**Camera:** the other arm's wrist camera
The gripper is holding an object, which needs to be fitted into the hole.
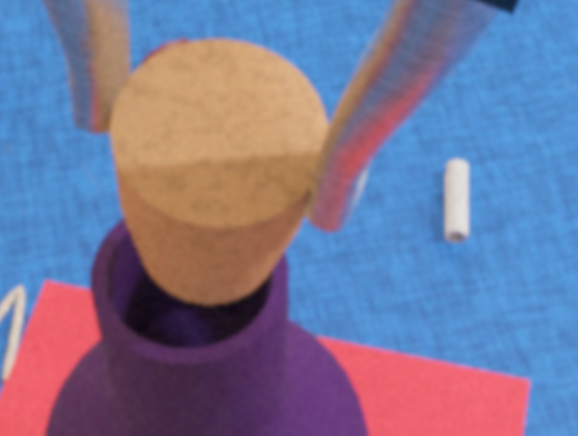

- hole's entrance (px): (189, 274)
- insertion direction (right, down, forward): [0.00, 0.60, 0.80]
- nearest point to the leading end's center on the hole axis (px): (184, 227)
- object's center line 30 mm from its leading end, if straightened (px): (201, 138)
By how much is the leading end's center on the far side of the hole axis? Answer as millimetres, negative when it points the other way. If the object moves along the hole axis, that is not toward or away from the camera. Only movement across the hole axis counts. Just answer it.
-3.2
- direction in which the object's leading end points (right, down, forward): [-0.09, 0.48, 0.87]
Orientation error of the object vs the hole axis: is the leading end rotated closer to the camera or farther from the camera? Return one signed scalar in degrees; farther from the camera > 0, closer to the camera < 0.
8.2
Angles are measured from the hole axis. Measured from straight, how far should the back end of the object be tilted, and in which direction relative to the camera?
8.2°, away from the camera
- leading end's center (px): (208, 239)
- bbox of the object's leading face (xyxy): [139, 178, 277, 303]
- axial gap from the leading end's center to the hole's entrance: 16.5 mm
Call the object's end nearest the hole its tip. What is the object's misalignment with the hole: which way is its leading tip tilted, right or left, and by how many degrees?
Left, 4.2 degrees
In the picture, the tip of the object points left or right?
left
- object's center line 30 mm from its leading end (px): (216, 159)
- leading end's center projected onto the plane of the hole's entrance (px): (212, 286)
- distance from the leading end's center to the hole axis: 5.3 mm
